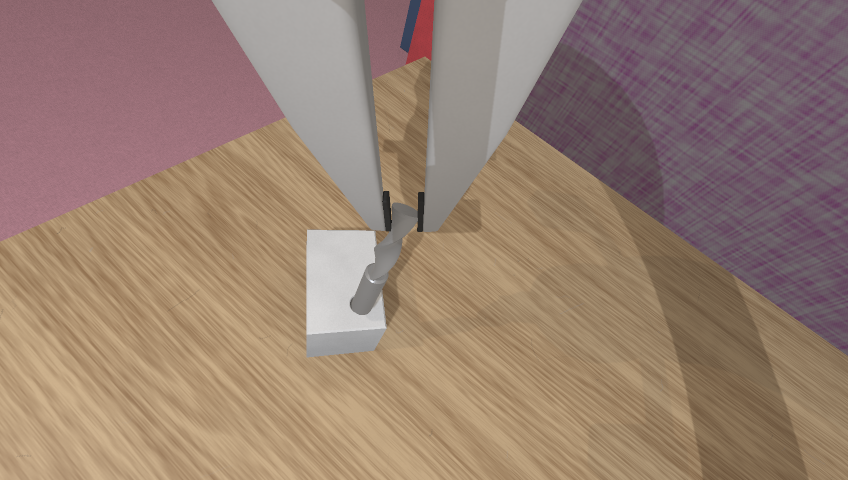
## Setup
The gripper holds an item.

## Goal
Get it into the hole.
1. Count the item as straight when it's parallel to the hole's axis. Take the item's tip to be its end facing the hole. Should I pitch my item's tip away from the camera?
Yes.
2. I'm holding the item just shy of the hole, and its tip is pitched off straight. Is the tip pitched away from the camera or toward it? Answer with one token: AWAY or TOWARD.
TOWARD
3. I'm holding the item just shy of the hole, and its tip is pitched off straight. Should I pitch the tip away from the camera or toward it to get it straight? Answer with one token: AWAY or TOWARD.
AWAY
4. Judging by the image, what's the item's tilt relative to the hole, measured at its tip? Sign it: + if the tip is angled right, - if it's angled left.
-3°
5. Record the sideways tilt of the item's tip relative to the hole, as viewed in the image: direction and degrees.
Left, 3°
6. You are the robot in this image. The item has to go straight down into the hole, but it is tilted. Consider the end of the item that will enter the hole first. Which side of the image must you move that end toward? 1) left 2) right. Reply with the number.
2
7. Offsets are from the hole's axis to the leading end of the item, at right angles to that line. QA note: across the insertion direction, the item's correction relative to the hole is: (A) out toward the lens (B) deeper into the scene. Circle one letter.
B
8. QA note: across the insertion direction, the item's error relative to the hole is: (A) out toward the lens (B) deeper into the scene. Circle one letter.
A
